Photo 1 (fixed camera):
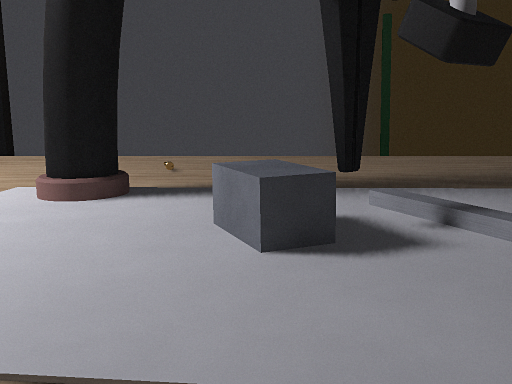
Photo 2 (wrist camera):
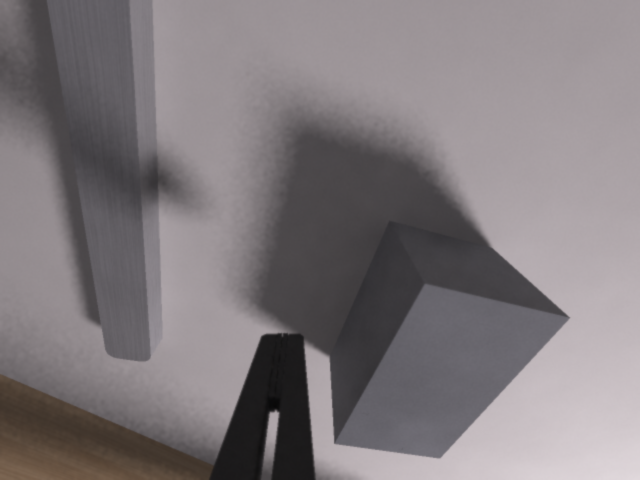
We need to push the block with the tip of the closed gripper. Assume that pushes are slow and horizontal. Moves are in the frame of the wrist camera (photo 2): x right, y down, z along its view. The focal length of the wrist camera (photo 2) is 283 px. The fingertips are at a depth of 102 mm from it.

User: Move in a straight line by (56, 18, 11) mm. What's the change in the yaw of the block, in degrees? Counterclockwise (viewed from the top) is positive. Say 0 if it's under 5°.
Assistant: 0

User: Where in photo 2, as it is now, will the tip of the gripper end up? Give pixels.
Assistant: (428, 375)
